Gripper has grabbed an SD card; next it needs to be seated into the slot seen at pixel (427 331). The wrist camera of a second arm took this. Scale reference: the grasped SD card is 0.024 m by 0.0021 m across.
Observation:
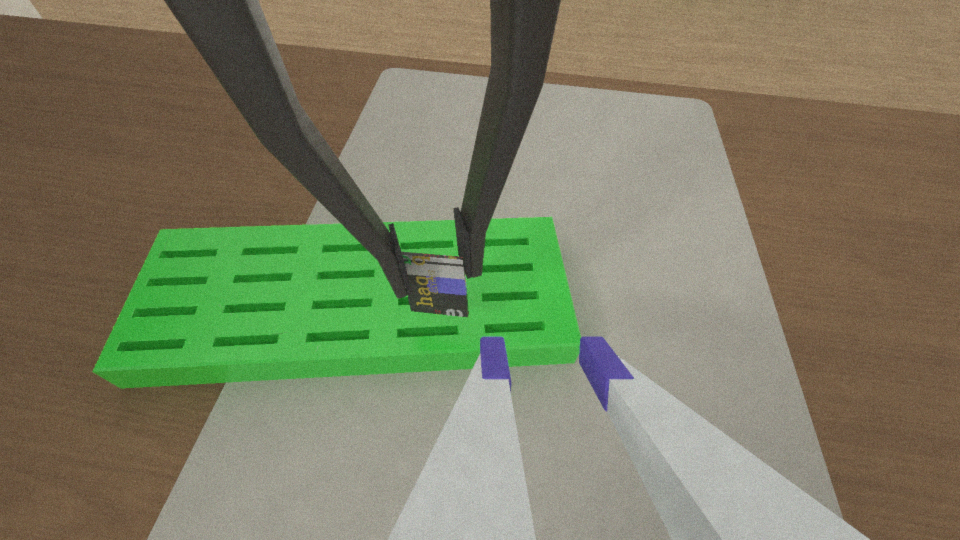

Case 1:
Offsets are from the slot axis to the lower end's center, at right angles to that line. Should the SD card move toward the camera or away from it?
toward

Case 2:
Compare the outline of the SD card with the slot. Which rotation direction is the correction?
Counterclockwise

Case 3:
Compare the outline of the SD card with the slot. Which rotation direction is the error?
Clockwise

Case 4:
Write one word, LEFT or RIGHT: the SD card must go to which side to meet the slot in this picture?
LEFT

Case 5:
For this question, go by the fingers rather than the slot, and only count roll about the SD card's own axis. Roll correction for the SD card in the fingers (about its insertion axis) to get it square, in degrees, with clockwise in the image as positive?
-27°

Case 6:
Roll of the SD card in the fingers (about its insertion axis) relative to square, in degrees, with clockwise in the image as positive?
27°

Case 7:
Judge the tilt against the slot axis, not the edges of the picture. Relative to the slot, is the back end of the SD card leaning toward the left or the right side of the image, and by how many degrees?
Toward the left side, 3 degrees

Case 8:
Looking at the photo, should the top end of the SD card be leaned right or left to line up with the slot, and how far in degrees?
Right, 3°

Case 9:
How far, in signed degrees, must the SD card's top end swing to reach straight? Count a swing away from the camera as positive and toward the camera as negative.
-10°
